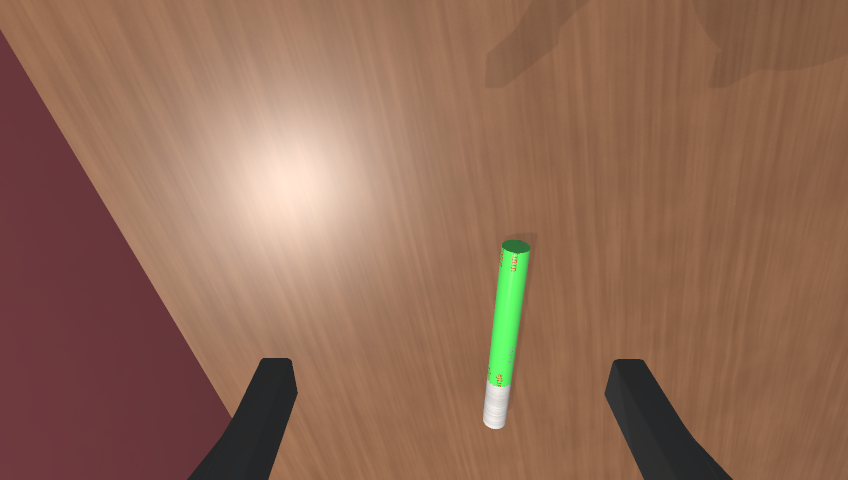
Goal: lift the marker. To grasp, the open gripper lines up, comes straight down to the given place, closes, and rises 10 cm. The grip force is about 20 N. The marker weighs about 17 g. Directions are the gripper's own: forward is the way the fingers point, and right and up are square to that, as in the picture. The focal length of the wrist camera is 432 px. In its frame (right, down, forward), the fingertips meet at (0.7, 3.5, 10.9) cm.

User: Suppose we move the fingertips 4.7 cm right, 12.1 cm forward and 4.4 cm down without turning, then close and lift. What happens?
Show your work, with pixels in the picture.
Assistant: Open fingertips: (451, 272) and (595, 272)
Their height above the table: 1.9 cm
Way in: clear.
Between the pads: nothing. They close 0.3 cm short of it.
Answer: The fingers miss it, and close on air.

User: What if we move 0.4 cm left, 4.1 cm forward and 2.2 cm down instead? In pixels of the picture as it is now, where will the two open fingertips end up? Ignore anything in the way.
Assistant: (324, 336) and (543, 337)

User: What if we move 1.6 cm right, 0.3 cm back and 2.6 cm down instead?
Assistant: (365, 453) and (653, 454)

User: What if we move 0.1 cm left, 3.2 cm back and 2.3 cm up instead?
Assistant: (213, 417) and (702, 419)

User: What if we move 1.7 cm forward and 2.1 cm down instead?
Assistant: (319, 384) and (574, 385)
